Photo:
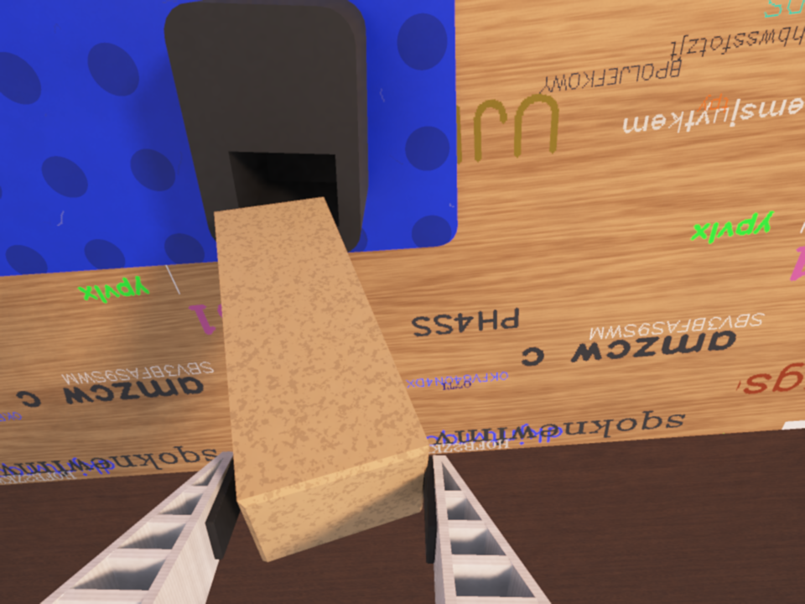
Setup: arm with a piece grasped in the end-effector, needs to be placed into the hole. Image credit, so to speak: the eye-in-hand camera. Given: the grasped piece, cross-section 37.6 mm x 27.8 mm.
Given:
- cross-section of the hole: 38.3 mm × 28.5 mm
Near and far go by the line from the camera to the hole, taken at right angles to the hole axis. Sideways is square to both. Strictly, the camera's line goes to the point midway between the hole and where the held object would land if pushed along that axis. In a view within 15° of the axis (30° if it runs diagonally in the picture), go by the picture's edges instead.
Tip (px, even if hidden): (276, 236)
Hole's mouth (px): (286, 190)
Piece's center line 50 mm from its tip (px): (298, 326)
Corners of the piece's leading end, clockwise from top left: (218, 212), (320, 198), (326, 256), (233, 272)
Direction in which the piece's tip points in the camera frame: [-0.32, -0.63, 0.71]
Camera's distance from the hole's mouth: 18.7 cm
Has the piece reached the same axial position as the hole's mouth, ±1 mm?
No
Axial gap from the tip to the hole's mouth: 12 mm
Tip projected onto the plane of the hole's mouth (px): (282, 222)
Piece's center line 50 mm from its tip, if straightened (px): (236, 317)
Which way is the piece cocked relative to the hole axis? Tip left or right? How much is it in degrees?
Left, 19 deg
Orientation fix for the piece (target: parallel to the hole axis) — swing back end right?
No
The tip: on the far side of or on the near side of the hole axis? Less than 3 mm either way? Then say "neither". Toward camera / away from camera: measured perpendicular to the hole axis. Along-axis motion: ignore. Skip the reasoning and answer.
Far side
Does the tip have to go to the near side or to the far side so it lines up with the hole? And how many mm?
Near side, 13 mm
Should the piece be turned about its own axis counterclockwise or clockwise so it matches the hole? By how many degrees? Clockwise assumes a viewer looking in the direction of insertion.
Clockwise, 1 deg
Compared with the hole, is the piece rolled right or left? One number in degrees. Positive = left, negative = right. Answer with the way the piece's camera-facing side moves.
1
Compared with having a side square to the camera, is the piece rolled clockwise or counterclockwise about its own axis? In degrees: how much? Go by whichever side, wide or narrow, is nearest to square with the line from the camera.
Clockwise, 3 deg
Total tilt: 20 deg
